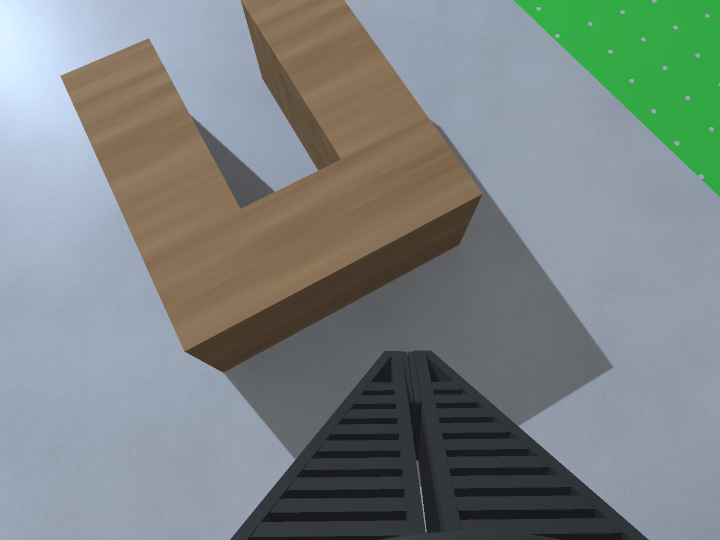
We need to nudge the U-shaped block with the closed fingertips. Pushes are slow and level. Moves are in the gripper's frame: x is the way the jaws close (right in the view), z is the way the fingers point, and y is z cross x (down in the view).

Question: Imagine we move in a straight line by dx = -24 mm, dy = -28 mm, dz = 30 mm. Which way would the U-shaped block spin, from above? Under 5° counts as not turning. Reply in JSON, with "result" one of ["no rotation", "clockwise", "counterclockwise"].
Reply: {"result": "no rotation"}

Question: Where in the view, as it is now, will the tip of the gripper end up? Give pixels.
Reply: (309, 221)

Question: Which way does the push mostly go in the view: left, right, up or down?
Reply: up

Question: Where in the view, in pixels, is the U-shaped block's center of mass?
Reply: (278, 176)

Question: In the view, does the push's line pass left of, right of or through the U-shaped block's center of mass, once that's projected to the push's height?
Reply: Through it
